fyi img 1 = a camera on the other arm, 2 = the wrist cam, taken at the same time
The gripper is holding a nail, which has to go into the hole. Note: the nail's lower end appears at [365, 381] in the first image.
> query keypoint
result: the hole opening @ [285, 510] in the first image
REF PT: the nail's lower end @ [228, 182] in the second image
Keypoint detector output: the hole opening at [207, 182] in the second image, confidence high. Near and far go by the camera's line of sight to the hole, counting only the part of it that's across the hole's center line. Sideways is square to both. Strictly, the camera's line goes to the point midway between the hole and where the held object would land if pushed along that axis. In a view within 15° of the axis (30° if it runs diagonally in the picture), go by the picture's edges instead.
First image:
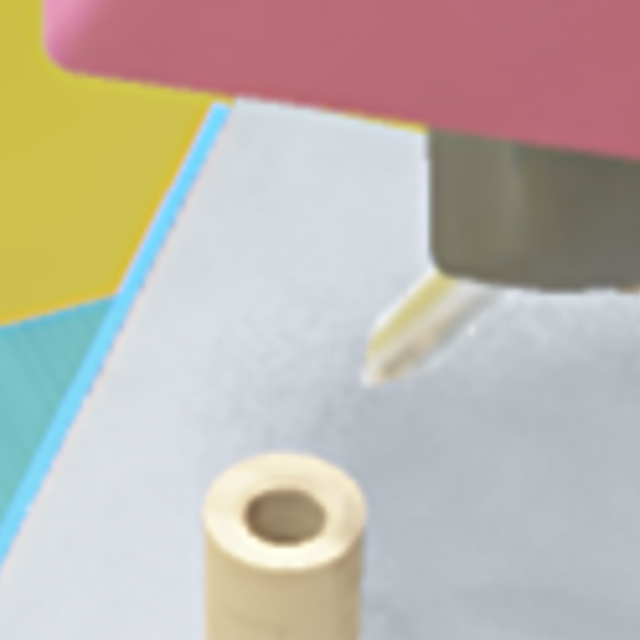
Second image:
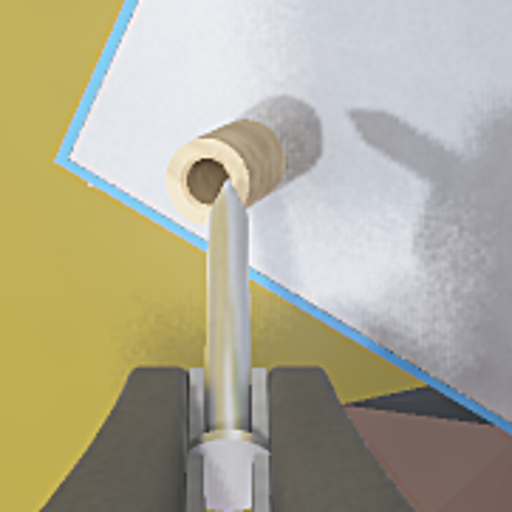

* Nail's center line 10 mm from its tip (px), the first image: [437, 313]
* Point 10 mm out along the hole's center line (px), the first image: [288, 374]
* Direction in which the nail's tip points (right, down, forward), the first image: [-0.39, 0.29, 0.87]
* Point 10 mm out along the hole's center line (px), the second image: [173, 200]
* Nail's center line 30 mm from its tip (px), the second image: [228, 411]
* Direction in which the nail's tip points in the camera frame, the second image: [0.00, -0.73, 0.68]
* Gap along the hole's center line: 7.4 mm
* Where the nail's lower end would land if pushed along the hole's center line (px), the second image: [250, 168]
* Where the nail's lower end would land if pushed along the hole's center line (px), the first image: [361, 482]
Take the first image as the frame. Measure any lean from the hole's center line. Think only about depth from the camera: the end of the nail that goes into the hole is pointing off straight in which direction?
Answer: Away from the camera
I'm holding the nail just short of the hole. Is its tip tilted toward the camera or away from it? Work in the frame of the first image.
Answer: Away from the camera.
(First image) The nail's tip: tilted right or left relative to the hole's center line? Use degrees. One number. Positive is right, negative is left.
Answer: -20
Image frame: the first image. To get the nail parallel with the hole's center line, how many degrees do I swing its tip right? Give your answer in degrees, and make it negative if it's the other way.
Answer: 20
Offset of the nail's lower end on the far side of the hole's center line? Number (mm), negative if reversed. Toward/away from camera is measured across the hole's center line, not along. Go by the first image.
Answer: 2.4
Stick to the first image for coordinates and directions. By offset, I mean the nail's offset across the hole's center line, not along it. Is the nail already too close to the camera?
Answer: No
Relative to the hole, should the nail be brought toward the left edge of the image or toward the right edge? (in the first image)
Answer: It should be brought toward the left edge.
